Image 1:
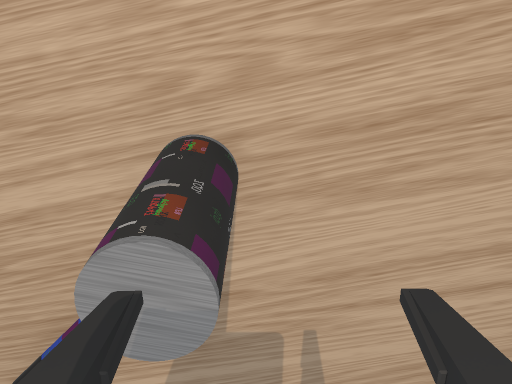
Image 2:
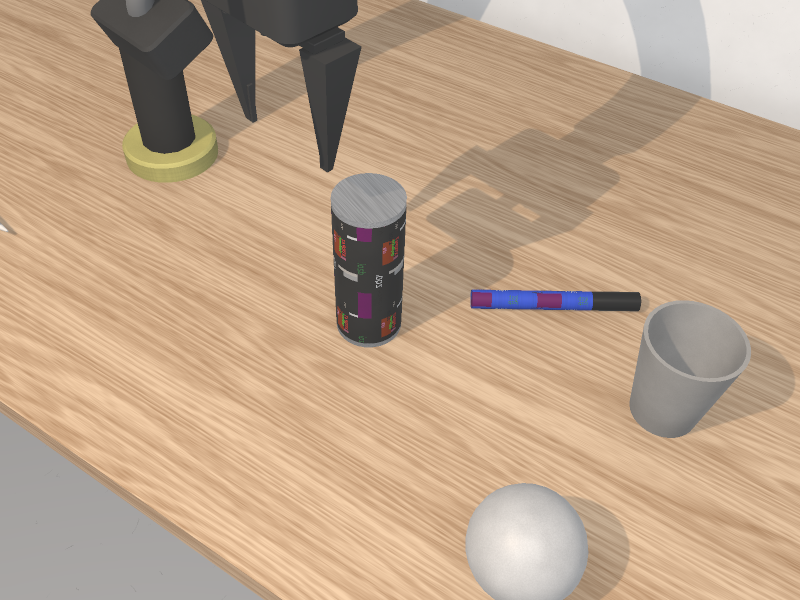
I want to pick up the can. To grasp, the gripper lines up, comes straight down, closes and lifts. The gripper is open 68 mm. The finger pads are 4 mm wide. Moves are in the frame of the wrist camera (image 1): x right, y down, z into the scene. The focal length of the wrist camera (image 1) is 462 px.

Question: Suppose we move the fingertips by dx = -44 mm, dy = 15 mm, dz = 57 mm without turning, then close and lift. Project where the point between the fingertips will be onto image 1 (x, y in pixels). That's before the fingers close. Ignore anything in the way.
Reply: (152, 301)

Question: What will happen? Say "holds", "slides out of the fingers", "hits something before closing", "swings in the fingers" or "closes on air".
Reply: holds

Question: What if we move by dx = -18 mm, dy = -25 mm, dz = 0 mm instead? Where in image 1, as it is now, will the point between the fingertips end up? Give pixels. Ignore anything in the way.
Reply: (203, 199)

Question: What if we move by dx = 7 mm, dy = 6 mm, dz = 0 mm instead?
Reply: (298, 318)

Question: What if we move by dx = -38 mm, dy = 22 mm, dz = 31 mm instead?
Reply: (151, 340)

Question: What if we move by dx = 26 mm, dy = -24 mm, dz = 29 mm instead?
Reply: (345, 201)
